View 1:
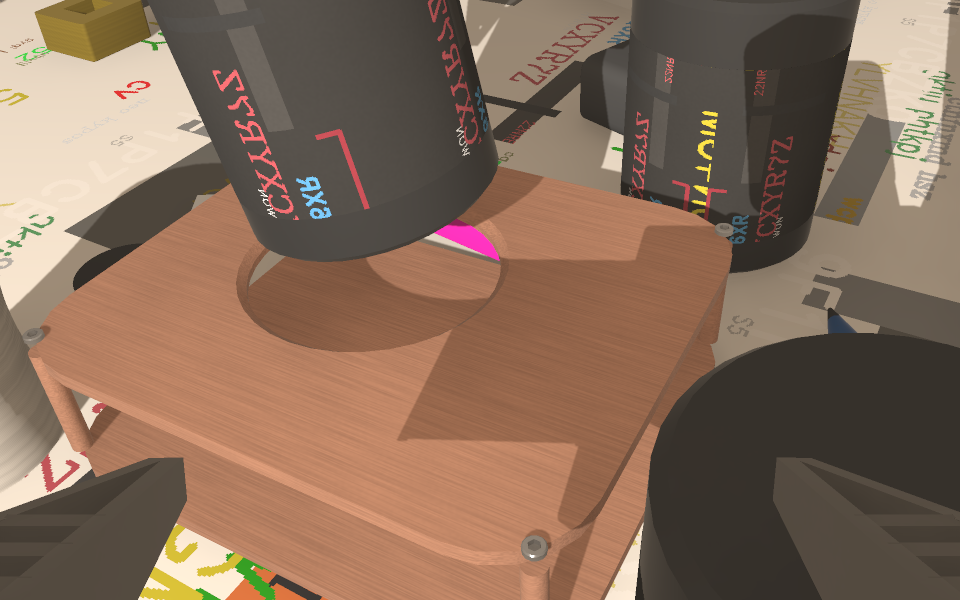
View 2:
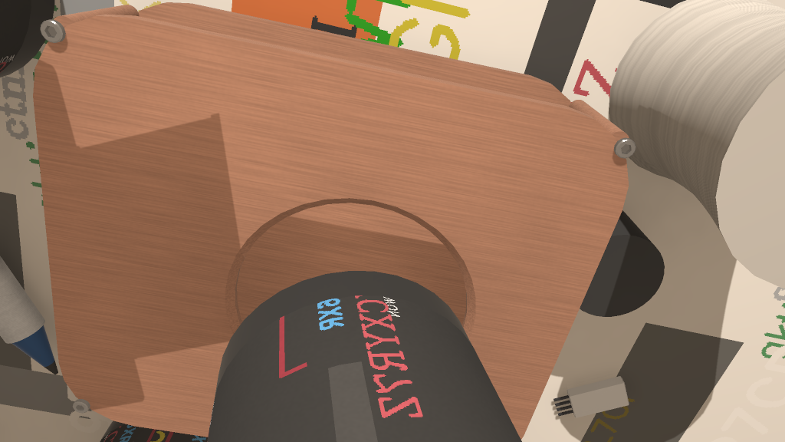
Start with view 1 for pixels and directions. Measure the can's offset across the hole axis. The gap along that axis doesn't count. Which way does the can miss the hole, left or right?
right
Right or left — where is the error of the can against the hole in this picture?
Right
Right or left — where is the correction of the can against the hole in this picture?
Left
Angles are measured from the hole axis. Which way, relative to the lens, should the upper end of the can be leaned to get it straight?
Toward the lens
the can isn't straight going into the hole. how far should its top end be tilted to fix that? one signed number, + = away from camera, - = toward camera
-3°
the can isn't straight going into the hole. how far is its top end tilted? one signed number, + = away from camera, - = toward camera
+3°
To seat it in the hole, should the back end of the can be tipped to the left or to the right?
right
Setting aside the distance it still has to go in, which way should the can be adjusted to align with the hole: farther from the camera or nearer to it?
Nearer
